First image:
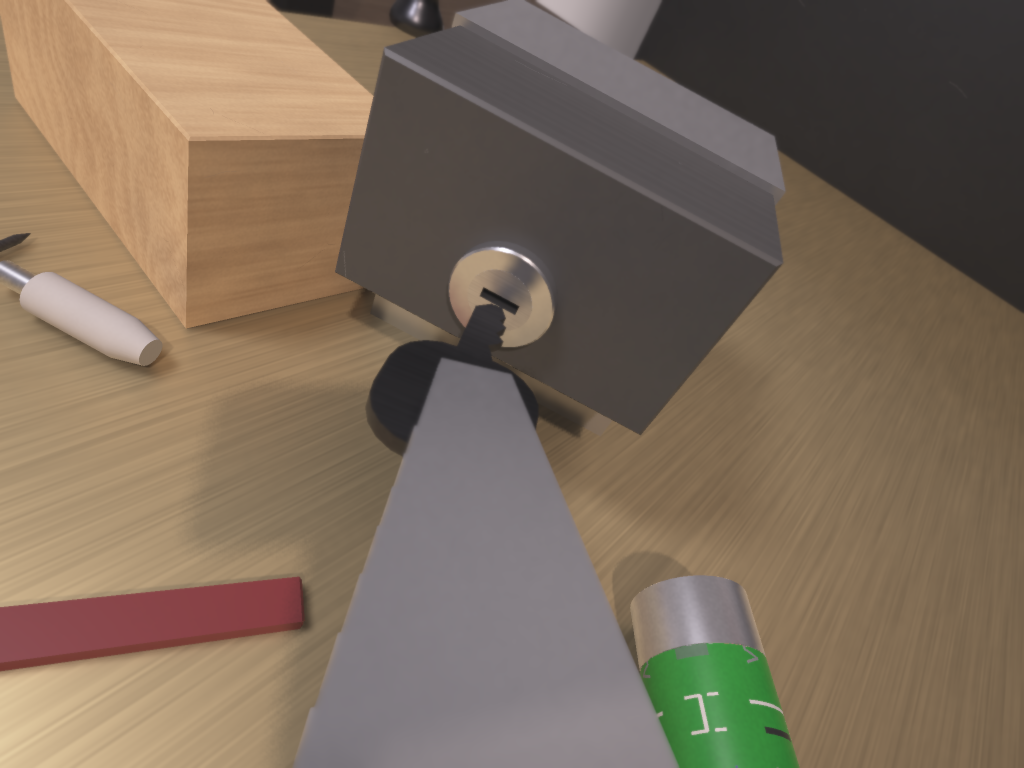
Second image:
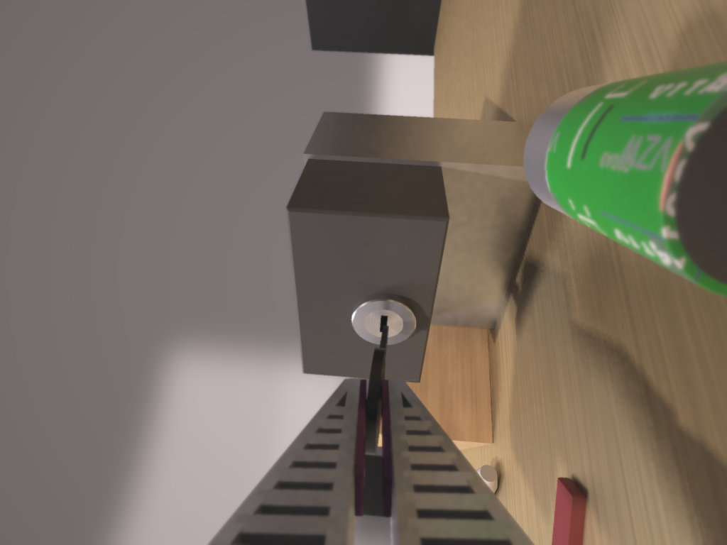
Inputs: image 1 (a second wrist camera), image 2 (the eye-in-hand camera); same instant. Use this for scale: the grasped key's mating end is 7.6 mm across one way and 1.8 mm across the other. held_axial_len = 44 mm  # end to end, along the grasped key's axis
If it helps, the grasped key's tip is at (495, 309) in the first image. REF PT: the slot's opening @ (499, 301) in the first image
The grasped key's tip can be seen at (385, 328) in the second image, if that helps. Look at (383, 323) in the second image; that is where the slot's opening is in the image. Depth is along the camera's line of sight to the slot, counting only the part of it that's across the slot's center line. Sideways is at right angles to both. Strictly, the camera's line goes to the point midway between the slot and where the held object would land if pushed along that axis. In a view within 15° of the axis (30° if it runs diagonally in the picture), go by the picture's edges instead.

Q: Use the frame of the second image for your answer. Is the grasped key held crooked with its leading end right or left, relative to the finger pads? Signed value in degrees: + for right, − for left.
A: 6

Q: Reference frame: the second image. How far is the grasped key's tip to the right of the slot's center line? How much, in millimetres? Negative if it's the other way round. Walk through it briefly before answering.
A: Leading end at (385, 328), slot at (383, 323)
Gap along the axis ≈ 2.1 mm
Pushed straight in, it lands at (386, 323)
Its miss has a component of 2.5 px right
Scale that way ≈ 2.91 px/mm
Offset = 2.5 / 2.91 = 0.9 mm
Final answer: 0.9

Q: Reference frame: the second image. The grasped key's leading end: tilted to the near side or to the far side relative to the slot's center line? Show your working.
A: If it were straight, the grasped key would be seen about 46° from end-on
It's seen about 39° from end-on
Its tail end leans 46 - 39 = 7° to the near side, so its leading end points to the far side
Final answer: far side

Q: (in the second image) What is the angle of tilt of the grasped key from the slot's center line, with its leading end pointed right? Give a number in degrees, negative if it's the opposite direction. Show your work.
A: Leading end at (385, 328)
30 mm back along its center line: (376, 396)
If it were straight, that would be at (382, 404)
The difference has a component of 6.1 px left
At about 3.56 px/mm, that's 6.1 / 3.56 = 1.7 mm
Its tail end leans asin(1.7 / 30) = 3° that way, so its leading end points right
Final answer: 3
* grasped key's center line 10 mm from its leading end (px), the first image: (484, 335)
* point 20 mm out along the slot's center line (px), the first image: (463, 354)
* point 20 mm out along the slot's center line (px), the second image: (381, 370)
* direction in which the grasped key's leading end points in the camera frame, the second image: [0.13, -0.52, 0.84]
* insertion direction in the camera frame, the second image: [0.08, -0.62, 0.78]
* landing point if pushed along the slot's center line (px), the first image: (498, 304)
